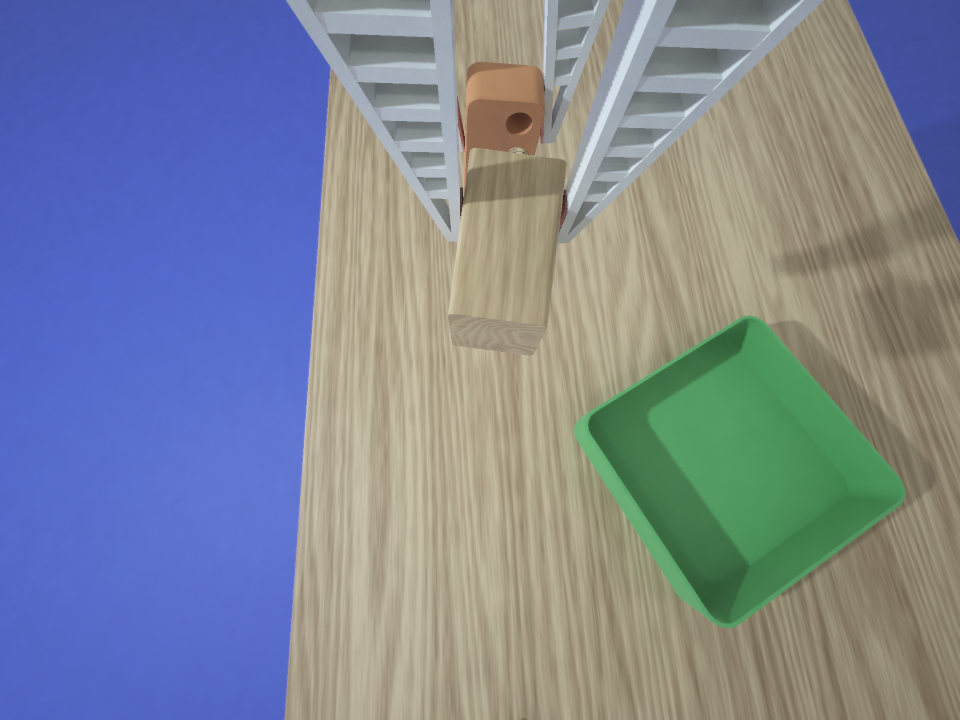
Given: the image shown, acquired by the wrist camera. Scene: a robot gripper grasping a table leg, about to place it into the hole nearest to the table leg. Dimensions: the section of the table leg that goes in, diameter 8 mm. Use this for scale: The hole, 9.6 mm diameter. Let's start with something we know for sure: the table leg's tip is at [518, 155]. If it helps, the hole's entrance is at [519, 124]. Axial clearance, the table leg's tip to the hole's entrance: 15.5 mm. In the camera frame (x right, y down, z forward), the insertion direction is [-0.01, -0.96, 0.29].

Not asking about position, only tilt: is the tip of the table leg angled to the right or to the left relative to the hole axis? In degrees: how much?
7.3° right

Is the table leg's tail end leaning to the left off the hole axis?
Yes

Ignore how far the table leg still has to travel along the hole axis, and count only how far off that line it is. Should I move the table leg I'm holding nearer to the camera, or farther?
I should move it farther.

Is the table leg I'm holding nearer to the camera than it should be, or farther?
It's nearer than it should be.

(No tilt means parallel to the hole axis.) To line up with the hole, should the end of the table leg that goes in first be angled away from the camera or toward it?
toward

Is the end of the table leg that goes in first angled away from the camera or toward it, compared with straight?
away

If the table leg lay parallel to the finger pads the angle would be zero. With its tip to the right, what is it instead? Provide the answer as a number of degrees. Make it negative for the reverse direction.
7.9

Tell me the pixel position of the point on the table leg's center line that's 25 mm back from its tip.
[510, 217]

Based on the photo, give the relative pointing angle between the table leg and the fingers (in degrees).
88.6

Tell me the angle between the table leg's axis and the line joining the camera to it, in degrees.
45.4

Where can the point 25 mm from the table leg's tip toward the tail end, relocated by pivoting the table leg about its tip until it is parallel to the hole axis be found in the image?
[520, 218]

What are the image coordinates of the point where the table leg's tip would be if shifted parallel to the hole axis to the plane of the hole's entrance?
[516, 120]
